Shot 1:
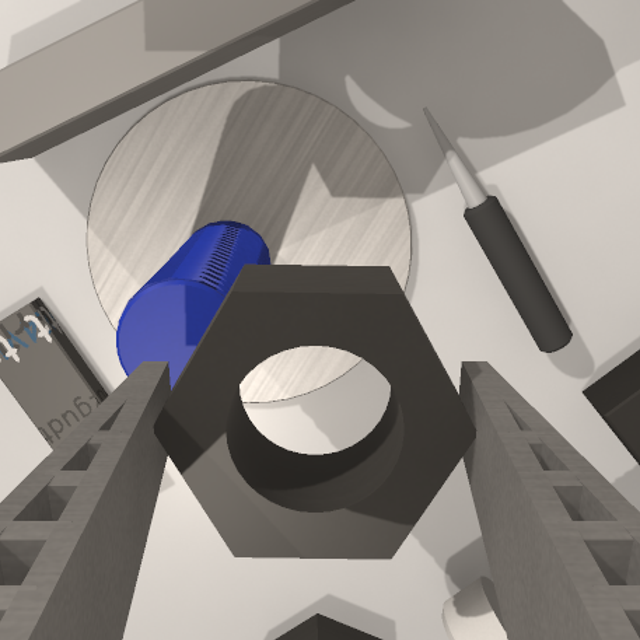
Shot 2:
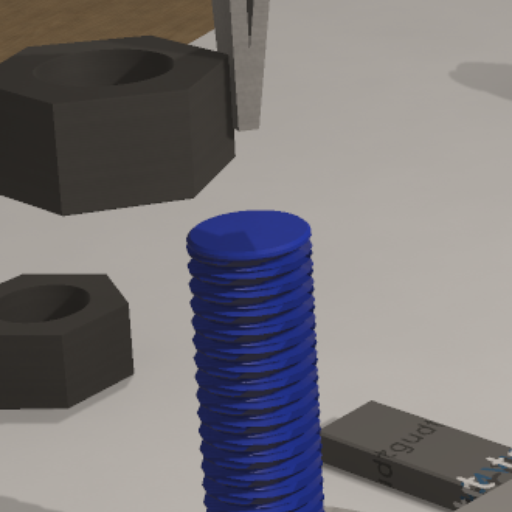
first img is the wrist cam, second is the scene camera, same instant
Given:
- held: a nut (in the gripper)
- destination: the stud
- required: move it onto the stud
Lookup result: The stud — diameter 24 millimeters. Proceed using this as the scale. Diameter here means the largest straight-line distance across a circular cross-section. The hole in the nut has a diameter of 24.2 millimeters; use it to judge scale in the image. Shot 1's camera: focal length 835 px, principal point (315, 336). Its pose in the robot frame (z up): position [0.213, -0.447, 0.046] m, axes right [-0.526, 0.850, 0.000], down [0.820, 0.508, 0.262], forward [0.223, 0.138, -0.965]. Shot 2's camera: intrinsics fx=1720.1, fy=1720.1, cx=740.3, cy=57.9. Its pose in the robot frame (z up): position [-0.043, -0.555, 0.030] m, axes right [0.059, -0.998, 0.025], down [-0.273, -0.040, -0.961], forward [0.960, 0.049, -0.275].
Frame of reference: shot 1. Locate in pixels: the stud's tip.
(180, 345)
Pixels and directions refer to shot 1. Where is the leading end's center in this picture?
(315, 384)
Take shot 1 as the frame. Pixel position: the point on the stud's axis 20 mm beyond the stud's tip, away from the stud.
(160, 381)
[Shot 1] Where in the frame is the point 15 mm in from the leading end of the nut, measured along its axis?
(315, 417)
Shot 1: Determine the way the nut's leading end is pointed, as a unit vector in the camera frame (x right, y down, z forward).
[0.00, -0.26, 0.97]
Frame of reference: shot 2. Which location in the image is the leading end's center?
(113, 173)
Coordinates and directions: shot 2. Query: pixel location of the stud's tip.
(249, 230)
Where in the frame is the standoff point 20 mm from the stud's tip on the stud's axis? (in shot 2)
(243, 131)
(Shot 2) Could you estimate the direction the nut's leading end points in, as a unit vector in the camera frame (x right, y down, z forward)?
[-0.03, 0.96, 0.28]
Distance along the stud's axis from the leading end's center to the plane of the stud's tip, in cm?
1.43 cm
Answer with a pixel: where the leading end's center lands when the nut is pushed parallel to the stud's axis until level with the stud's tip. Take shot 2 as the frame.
(118, 245)
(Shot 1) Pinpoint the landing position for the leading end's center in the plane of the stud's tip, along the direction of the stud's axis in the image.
(315, 358)
